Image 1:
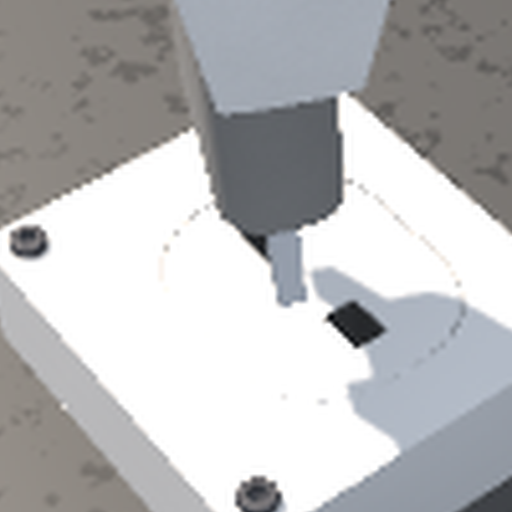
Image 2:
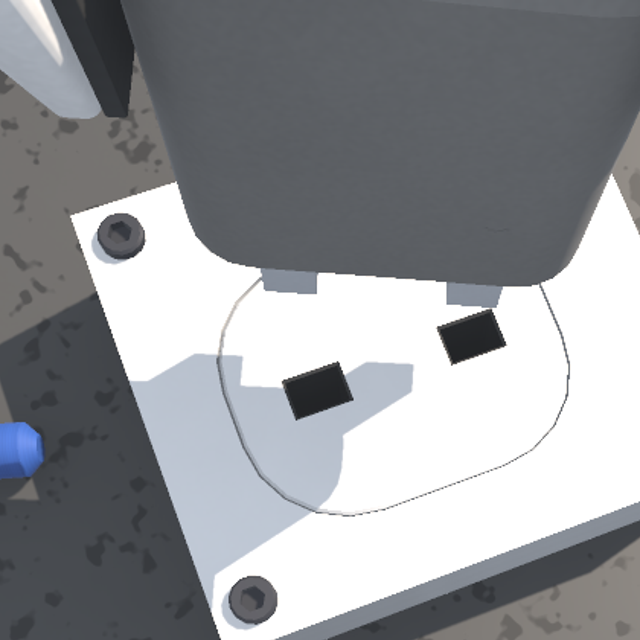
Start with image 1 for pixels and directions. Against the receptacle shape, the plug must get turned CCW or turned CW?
CCW
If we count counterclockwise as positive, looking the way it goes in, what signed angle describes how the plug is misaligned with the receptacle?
-24°
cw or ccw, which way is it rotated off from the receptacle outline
cw
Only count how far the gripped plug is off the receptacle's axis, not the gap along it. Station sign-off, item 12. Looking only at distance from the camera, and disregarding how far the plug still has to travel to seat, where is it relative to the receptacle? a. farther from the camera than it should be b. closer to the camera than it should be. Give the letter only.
b
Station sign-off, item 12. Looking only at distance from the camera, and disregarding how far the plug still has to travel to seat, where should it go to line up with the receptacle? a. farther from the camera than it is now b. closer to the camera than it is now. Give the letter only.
a
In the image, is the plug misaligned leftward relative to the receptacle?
Yes
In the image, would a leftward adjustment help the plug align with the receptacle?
No
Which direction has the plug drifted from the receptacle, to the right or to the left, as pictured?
It has drifted to the left.
